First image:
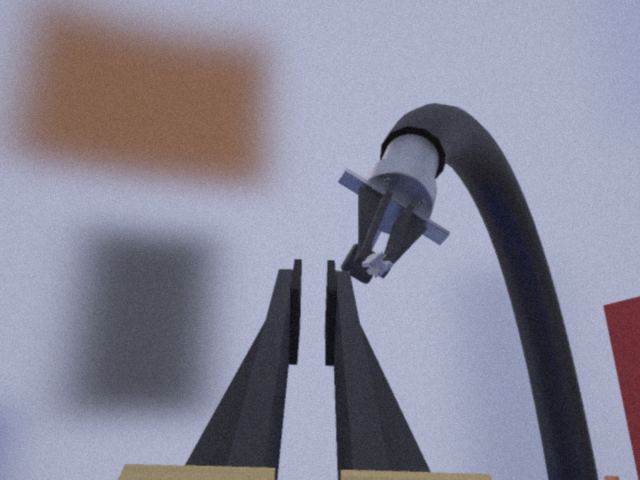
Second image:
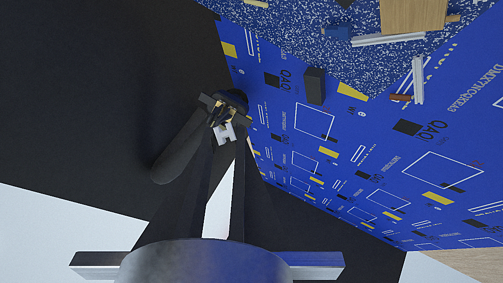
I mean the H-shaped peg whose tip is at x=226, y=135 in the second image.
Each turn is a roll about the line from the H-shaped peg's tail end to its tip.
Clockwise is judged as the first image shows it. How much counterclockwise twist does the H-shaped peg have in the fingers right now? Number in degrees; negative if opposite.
-19
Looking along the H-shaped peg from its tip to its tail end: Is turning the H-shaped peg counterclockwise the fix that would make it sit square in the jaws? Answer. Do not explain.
yes
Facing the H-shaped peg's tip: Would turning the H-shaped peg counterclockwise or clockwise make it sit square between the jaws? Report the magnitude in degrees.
19° counterclockwise
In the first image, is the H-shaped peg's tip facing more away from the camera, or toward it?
toward
